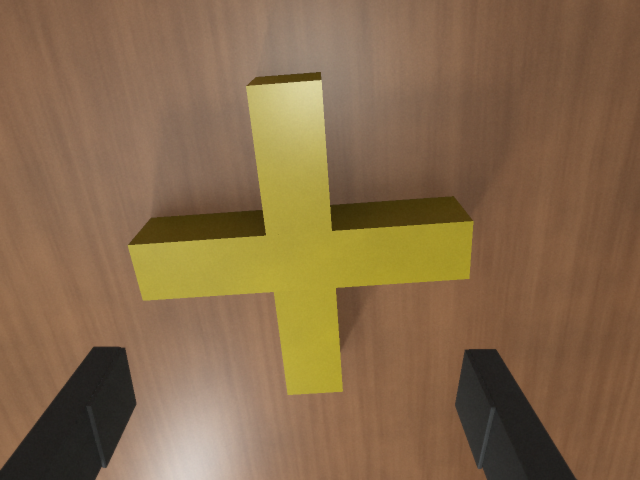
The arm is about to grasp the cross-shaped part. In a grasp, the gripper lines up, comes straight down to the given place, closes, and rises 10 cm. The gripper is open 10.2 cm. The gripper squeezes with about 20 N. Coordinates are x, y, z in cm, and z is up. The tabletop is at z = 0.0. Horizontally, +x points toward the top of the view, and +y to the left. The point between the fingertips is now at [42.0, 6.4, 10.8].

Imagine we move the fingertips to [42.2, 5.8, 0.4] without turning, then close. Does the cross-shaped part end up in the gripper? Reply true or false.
false

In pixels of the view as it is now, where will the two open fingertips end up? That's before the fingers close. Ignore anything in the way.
[216, 233] and [415, 234]

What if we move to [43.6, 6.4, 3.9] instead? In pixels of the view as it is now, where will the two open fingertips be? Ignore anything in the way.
[182, 237] and [419, 239]

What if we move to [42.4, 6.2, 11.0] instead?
[134, 371] and [469, 373]

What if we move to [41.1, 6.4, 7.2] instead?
[168, 330] and [430, 332]

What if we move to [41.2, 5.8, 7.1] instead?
[185, 327] and [446, 329]

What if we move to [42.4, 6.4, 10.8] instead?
[129, 367] and [460, 369]
